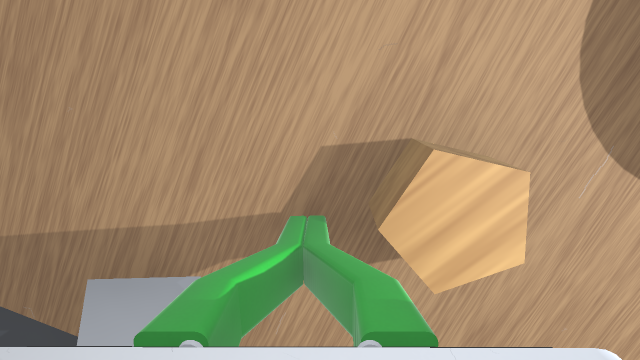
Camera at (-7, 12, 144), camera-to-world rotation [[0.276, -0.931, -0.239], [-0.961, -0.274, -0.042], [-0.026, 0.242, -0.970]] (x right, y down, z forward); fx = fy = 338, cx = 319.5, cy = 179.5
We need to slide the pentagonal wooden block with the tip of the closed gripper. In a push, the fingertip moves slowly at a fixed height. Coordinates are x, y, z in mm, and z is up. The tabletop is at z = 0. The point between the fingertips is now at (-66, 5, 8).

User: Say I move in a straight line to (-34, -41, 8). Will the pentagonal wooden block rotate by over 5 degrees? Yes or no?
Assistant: Yes
